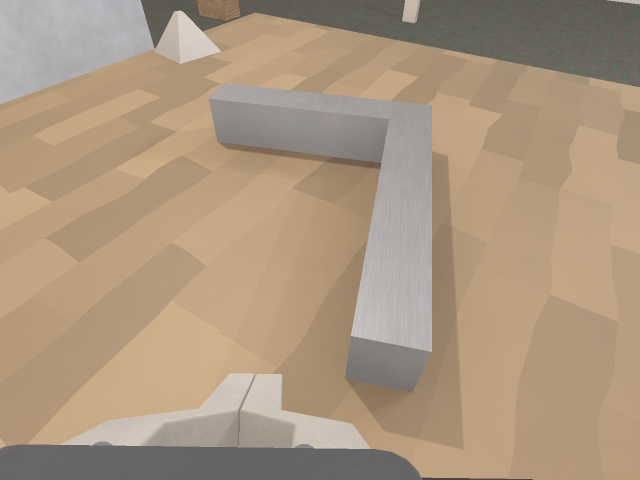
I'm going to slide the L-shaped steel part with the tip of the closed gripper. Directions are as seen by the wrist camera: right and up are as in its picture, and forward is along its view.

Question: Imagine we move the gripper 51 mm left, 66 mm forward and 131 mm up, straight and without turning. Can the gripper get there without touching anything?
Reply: Yes
